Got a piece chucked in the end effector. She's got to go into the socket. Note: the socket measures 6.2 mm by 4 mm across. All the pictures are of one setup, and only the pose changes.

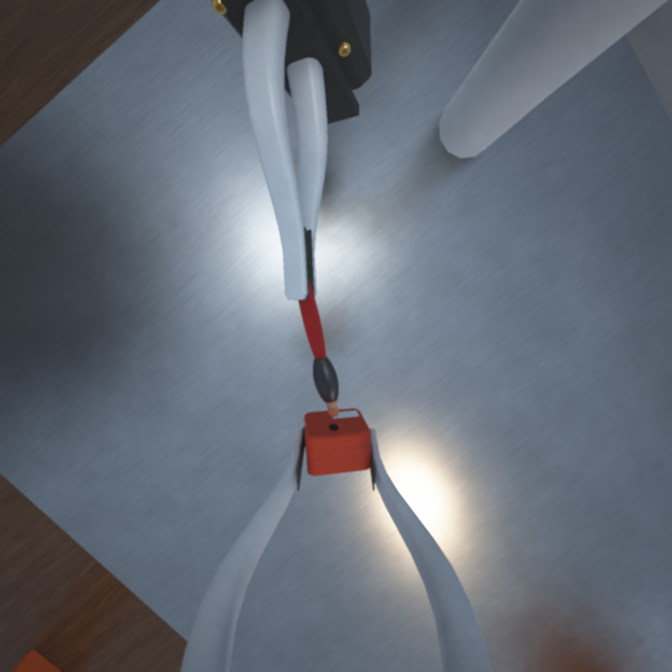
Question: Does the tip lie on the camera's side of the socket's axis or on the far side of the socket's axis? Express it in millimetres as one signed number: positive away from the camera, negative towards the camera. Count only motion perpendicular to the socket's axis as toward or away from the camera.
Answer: 3.2

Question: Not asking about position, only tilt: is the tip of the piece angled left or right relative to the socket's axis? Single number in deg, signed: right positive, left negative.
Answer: 11

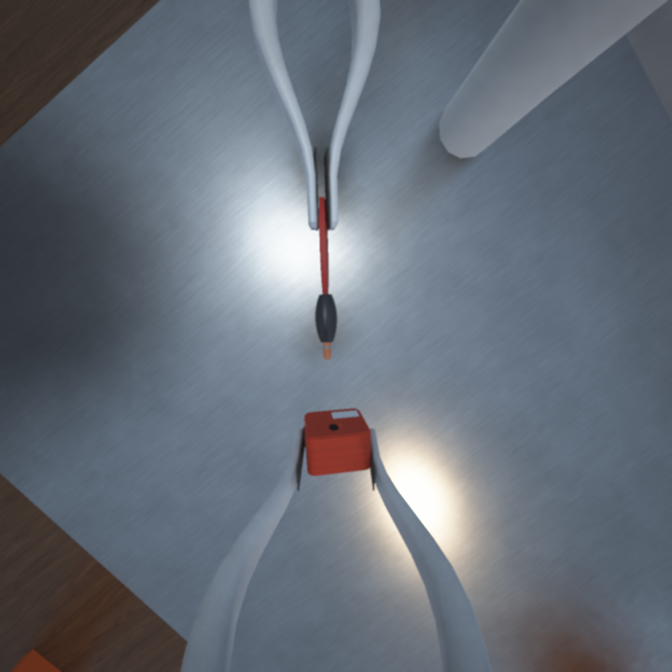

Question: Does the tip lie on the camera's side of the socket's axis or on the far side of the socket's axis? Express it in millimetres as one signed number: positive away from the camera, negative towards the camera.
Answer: -1.0

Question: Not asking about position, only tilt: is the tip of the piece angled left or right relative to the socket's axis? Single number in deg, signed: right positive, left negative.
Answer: 0

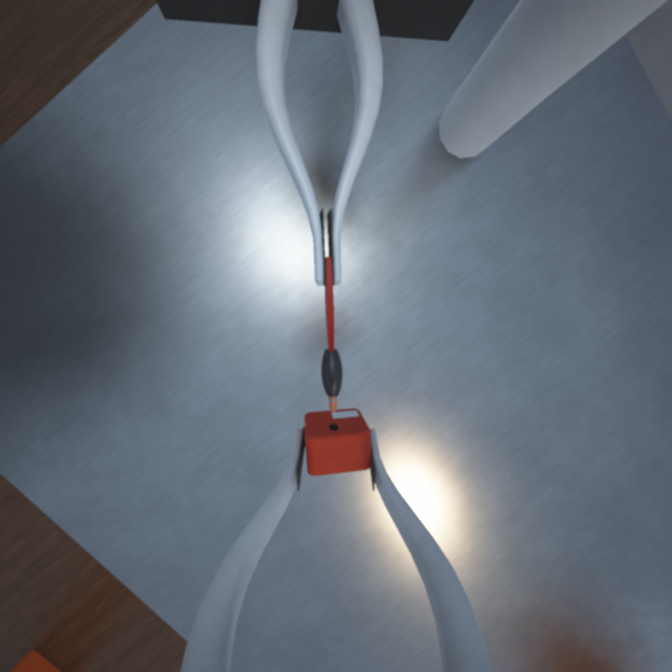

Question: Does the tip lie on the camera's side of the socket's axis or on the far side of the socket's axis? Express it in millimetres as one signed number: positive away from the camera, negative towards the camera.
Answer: 0.0

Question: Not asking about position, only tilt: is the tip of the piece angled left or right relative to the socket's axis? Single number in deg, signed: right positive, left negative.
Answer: 0

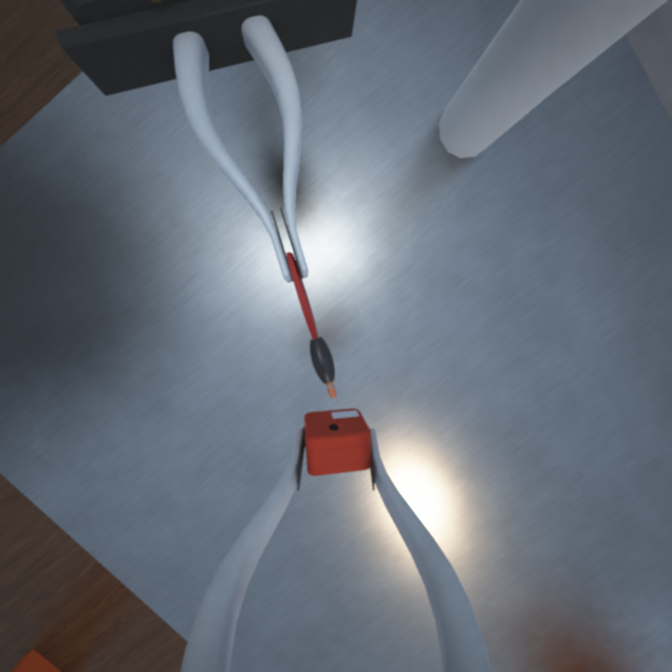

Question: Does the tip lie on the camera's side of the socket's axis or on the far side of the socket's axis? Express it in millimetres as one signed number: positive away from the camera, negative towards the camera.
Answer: 2.2

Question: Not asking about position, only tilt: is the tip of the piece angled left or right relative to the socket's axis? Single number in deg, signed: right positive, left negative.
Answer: 15

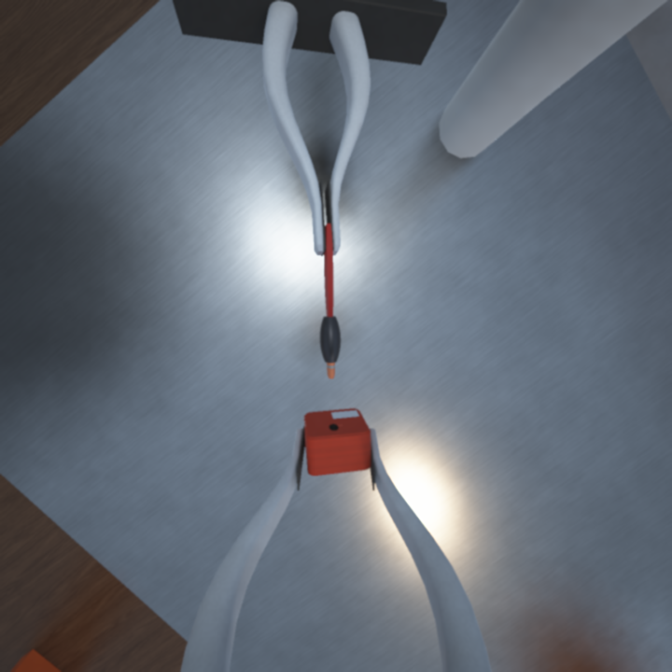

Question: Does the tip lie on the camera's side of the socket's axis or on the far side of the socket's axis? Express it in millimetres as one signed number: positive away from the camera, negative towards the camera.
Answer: 3.1

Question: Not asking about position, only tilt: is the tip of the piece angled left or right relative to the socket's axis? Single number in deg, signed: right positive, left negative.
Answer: -1

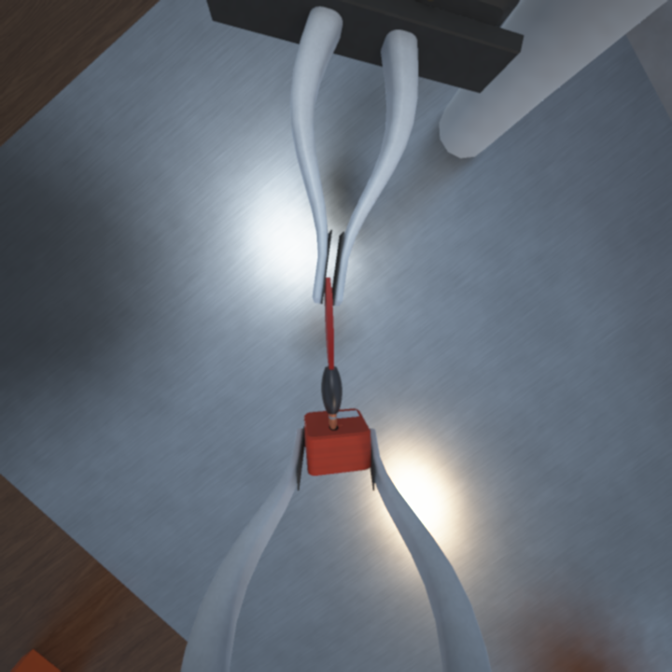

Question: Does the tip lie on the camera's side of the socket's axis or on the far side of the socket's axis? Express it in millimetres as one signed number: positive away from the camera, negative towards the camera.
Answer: 0.0

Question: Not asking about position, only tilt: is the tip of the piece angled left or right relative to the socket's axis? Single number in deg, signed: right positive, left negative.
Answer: 0

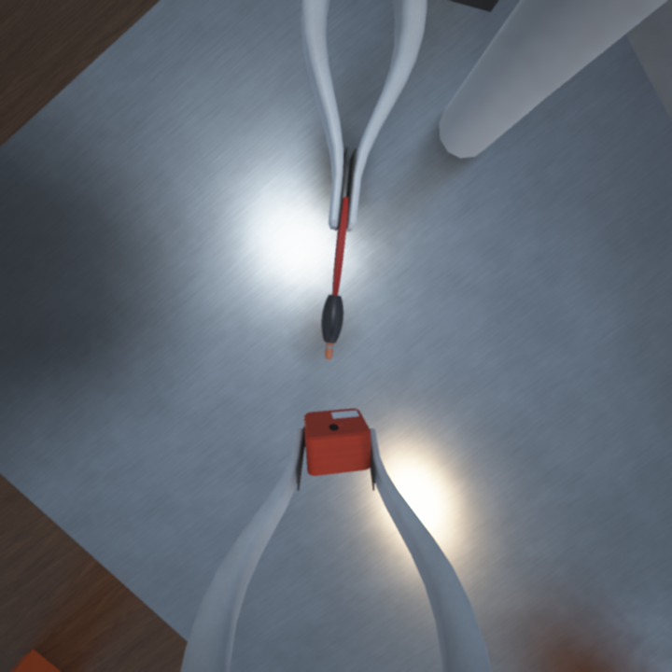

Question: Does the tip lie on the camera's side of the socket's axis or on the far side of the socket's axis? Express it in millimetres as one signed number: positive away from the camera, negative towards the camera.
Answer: 0.8

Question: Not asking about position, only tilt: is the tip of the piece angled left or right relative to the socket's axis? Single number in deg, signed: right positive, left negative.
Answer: -8
